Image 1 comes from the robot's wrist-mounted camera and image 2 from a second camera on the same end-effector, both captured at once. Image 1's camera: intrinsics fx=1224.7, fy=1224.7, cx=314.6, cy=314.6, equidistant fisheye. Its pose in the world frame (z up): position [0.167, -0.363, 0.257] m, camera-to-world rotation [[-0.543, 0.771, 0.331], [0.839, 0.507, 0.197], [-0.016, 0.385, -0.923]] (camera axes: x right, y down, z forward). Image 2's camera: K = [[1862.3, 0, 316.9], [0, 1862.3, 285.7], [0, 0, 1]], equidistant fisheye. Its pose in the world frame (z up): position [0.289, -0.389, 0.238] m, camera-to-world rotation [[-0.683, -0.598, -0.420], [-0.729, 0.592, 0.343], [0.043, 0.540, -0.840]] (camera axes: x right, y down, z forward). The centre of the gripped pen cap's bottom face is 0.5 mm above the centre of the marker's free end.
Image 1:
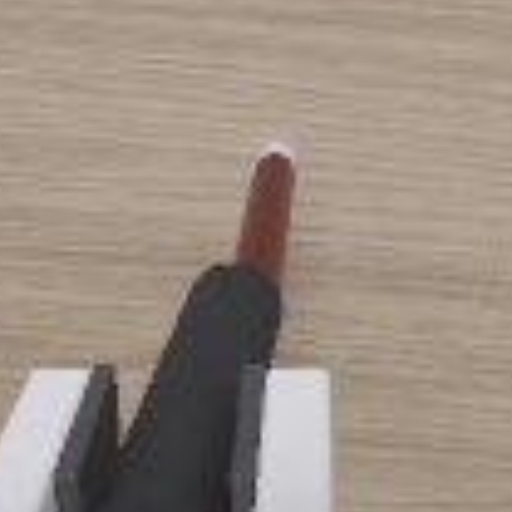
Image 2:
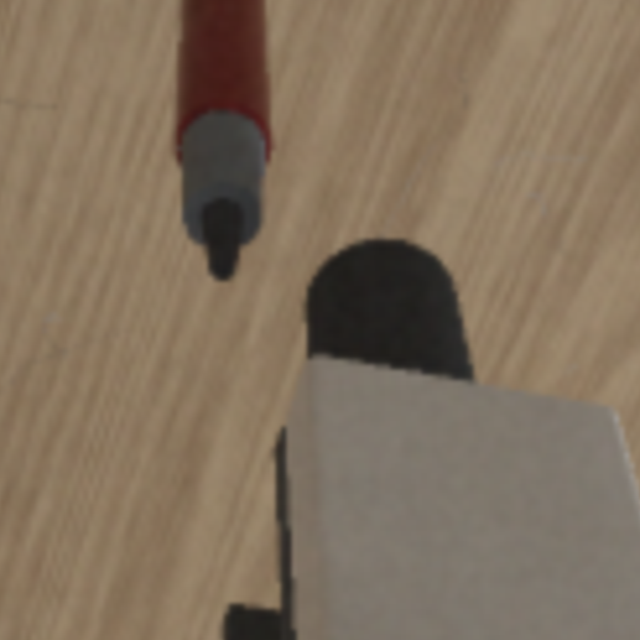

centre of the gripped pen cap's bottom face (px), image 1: (235, 306)
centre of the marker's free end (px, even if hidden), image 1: (237, 396)
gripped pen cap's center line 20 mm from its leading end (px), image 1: (211, 377)
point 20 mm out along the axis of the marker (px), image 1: (224, 472)
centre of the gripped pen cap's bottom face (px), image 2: (381, 303)
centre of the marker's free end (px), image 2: (222, 268)
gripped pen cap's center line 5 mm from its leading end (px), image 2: (385, 336)
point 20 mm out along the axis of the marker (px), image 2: (223, 422)
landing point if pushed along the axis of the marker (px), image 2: (380, 300)
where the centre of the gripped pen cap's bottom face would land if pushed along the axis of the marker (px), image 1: (235, 304)

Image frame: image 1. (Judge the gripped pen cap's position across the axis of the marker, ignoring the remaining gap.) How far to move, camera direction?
12.7 mm away from the camera.

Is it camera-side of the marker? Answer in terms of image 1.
Yes.

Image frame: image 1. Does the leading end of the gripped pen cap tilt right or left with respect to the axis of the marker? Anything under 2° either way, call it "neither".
right

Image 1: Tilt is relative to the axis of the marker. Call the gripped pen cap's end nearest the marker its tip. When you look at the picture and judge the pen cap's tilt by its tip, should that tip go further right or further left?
The tip should go further left.

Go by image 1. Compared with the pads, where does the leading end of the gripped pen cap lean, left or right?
right

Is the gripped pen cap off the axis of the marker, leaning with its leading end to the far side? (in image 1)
no
